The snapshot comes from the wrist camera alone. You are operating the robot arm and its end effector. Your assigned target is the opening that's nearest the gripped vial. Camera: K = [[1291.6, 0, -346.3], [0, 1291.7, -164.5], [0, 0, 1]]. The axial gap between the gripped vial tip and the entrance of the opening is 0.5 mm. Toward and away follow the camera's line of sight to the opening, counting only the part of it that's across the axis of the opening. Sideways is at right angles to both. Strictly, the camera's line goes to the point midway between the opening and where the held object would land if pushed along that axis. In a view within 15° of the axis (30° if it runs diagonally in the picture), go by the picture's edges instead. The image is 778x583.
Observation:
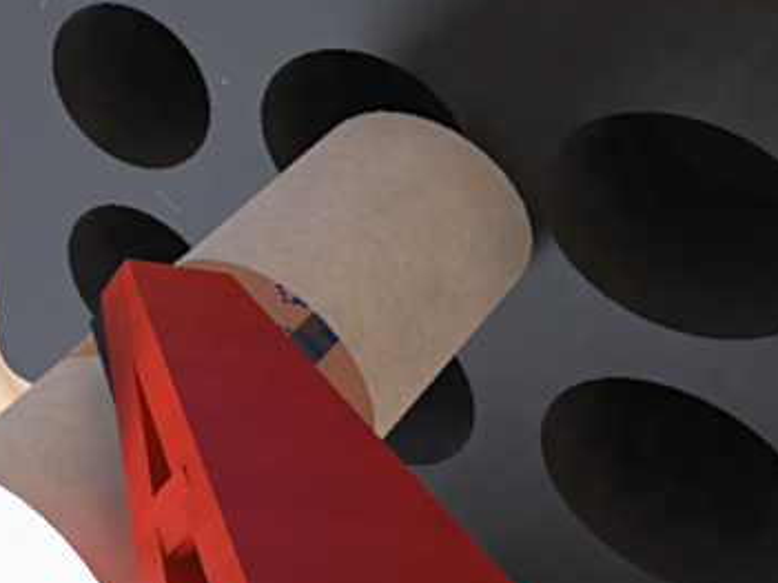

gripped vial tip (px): x=424, y=199
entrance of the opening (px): x=360, y=145
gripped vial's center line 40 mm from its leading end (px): x=93, y=526
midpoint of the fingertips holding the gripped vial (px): x=85, y=394
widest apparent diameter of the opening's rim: 232 px
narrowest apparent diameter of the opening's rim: 167 px
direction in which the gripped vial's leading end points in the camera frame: [0.78, -0.29, 0.55]
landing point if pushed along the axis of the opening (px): x=427, y=196
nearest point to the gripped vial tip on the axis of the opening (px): x=356, y=147
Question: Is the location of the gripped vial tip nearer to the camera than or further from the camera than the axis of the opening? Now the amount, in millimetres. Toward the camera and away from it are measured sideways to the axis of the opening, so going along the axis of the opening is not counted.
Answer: nearer, 0.5 mm
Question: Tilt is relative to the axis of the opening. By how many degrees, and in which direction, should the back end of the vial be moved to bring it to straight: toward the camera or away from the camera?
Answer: 3°, toward the camera
